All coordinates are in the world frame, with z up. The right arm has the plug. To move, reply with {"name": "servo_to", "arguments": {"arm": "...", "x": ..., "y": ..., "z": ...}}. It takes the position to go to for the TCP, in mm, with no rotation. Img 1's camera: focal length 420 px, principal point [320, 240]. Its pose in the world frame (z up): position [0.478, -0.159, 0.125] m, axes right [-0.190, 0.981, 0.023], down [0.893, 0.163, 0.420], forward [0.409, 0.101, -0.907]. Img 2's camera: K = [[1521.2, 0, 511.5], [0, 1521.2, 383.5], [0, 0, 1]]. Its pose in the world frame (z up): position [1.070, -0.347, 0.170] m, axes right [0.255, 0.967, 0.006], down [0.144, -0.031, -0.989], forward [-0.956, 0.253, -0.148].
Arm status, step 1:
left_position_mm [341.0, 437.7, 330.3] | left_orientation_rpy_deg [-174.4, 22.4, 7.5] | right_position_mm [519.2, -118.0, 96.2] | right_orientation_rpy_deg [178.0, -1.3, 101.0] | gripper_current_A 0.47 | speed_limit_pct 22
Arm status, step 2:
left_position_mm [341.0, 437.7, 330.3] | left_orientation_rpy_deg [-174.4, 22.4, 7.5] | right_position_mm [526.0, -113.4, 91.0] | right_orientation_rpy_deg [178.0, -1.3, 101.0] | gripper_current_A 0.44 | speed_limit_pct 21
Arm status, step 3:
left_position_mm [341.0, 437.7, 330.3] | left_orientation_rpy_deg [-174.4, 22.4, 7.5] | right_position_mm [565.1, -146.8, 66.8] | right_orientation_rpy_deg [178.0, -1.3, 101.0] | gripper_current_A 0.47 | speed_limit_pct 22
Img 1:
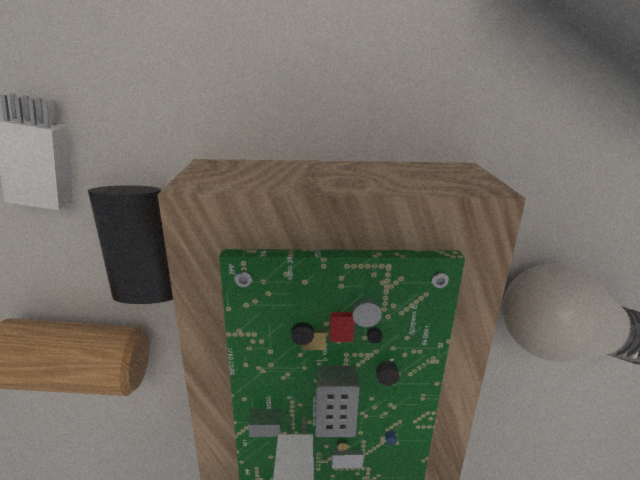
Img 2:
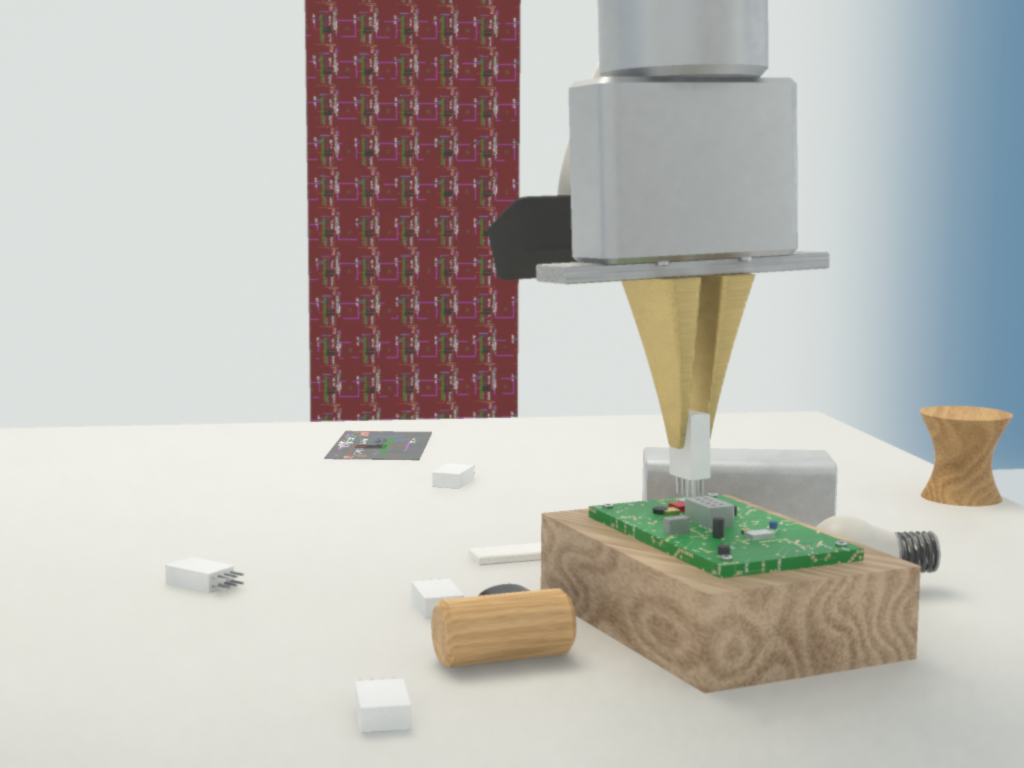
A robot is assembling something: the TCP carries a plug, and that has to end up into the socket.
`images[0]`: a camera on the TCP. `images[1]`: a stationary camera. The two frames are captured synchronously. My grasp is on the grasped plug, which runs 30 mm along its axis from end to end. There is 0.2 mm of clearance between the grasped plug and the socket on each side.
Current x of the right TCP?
565.1
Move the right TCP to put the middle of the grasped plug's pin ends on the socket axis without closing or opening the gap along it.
{"name": "servo_to", "arguments": {"arm": "right", "x": 560.6, "y": -137.4, "z": 66.8}}
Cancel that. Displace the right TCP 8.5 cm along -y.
{"name": "servo_to", "arguments": {"arm": "right", "x": 565.1, "y": -231.8, "z": 66.8}}
